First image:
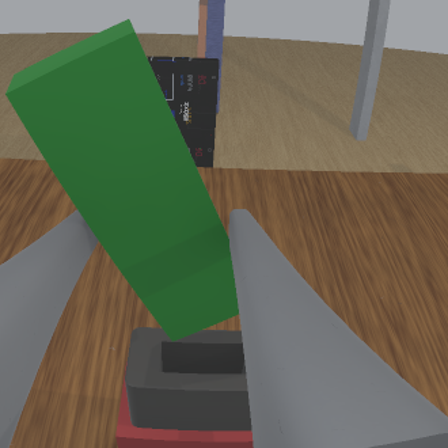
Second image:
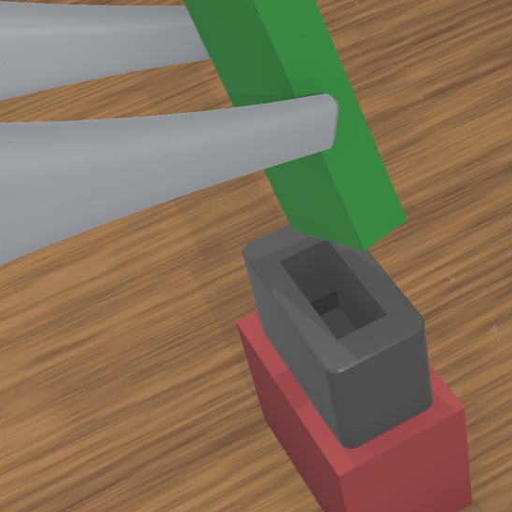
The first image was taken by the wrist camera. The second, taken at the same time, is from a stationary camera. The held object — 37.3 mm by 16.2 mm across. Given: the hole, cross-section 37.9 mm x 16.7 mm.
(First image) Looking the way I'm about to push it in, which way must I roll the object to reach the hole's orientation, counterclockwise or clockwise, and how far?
Clockwise, 13°.
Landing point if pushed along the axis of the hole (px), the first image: x=207, y=343
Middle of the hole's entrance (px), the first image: x=204, y=358
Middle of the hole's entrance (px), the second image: x=331, y=287
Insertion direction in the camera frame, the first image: [-0.03, 0.90, 0.44]
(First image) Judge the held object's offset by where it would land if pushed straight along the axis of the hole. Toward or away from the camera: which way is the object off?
Away from the camera
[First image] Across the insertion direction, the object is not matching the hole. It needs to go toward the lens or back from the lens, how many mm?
Toward the lens, 8.1 mm.
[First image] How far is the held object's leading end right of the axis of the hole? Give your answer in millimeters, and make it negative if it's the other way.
+0.6
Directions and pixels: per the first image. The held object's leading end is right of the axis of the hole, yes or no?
Yes
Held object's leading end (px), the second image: x=347, y=224
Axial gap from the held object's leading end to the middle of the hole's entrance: 23.1 mm
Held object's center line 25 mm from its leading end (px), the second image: x=314, y=150
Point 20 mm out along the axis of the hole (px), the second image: x=322, y=241
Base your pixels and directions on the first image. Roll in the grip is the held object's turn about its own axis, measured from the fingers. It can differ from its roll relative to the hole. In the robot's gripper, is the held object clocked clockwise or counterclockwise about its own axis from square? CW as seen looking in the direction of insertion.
Counterclockwise
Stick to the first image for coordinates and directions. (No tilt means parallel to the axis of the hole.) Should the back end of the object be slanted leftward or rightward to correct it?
It should be slanted rightward.
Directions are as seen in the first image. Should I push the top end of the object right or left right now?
Right
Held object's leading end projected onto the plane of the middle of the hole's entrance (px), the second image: x=357, y=278
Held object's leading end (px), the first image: x=210, y=309
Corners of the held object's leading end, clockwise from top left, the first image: x=165, y=312, x=247, y=277, x=259, y=305, x=172, y=341
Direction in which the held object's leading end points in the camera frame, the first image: [0.35, 0.80, 0.49]
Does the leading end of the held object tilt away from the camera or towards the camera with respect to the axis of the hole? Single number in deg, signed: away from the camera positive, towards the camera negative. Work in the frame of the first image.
+7
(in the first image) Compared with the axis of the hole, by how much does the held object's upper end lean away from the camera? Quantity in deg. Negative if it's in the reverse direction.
-7
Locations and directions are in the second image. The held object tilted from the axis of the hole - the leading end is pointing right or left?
Right
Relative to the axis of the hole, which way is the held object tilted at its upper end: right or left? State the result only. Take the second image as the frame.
Left
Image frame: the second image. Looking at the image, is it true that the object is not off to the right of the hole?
No
